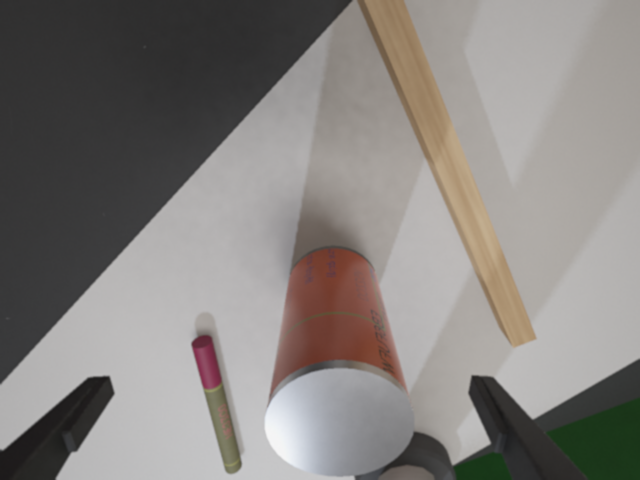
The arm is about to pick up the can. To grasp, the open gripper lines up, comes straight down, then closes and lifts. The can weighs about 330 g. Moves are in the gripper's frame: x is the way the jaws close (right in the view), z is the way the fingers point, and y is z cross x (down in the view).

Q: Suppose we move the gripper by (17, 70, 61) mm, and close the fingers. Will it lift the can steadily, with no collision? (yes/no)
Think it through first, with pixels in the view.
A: Open fingertips: (235, 400) and (439, 400)
Their height above the table: 96 mm
Way in: clear.
The fingers overlap it by 26 mm from their tips.
Width at the pads: 63 mm
Once gripped, the pads press on it about 15° from head-on.
Weight: about 330 g
Center of mass: (335, 339), 11 mm horizontally from the middle of where it's gripped
The pads can hold that.
Answer: yes

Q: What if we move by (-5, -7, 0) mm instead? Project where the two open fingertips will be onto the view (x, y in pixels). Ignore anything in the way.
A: (91, 365) and (455, 364)

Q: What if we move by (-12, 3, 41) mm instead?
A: (136, 314) and (400, 313)

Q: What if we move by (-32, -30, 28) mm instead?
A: (39, 252) and (354, 250)

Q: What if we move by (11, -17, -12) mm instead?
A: (117, 367) and (543, 367)
